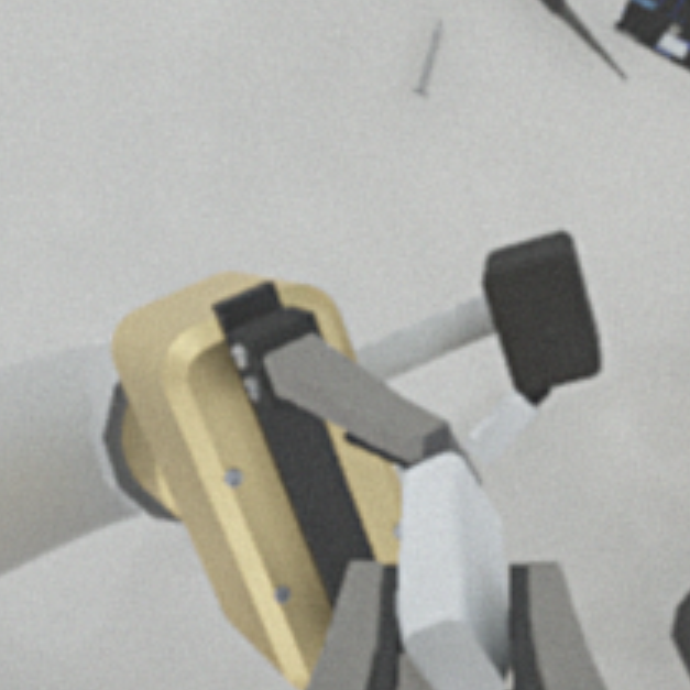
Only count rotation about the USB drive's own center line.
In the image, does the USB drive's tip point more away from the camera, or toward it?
away
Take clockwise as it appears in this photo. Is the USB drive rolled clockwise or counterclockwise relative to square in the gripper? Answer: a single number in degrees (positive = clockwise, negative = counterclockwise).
-27
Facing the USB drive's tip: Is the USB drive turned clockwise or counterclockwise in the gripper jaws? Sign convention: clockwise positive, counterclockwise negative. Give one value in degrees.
27
